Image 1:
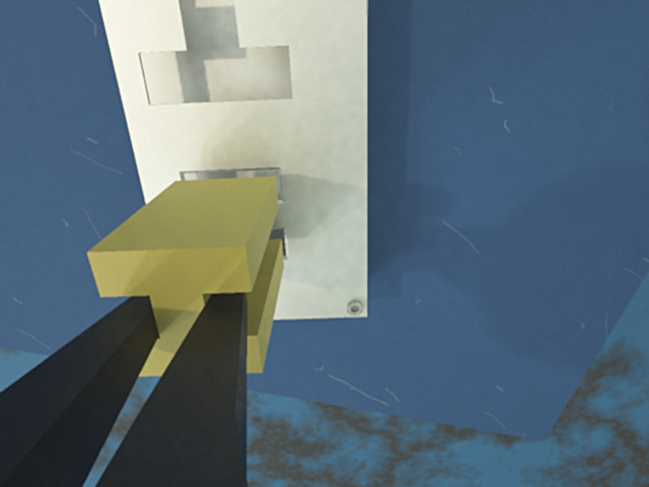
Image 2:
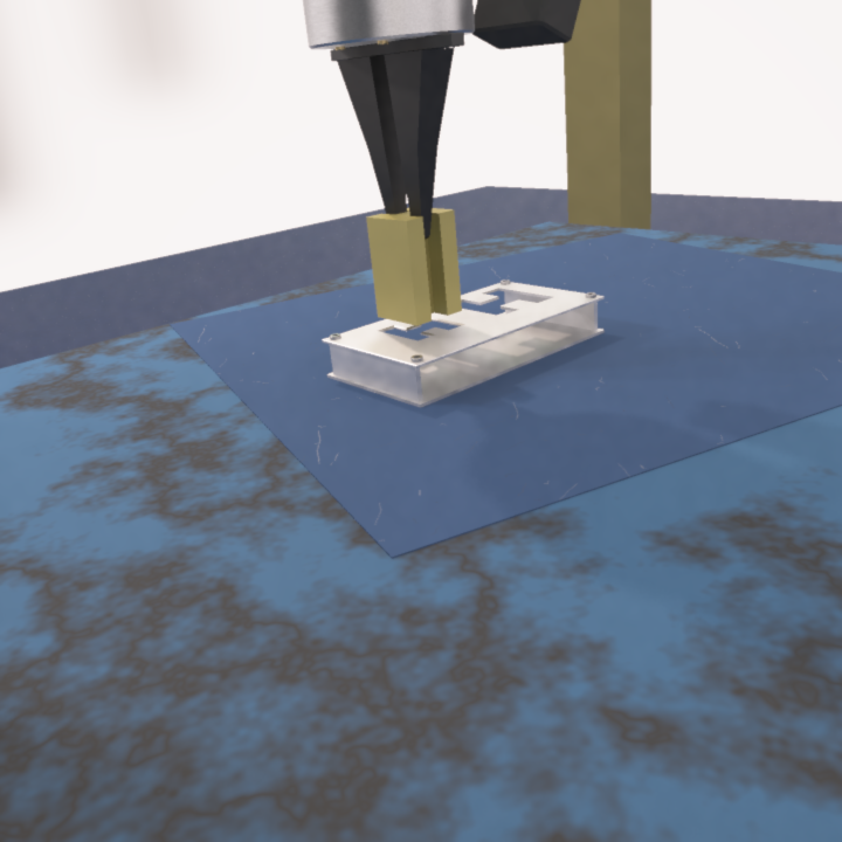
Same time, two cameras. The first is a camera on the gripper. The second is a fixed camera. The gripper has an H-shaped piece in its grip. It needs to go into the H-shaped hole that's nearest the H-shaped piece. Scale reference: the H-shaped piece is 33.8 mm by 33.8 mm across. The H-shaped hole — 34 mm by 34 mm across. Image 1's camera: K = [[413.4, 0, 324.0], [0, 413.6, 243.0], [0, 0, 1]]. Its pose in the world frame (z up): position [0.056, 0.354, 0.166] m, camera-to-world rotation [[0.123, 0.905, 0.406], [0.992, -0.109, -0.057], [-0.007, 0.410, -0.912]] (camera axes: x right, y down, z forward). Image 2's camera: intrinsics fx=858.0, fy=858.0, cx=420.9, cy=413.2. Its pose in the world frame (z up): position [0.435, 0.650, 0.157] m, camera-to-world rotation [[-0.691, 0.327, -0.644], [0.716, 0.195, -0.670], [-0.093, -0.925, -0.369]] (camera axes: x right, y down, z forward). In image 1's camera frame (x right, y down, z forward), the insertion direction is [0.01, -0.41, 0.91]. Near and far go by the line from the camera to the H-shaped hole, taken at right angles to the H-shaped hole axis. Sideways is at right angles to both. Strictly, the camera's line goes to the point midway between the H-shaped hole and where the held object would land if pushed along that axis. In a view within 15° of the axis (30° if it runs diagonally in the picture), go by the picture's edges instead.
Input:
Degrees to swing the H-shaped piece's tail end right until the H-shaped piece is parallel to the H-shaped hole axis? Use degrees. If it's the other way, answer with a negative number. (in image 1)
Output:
0
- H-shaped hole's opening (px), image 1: (236, 217)
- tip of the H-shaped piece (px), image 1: (232, 225)
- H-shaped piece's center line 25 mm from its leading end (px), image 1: (214, 256)
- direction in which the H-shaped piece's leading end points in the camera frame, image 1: [0.01, -0.41, 0.91]
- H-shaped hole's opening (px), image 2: (420, 327)
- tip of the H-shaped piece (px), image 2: (419, 313)
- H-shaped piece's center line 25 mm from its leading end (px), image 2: (415, 270)
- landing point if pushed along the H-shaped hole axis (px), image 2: (421, 327)
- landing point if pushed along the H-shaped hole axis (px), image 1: (236, 217)
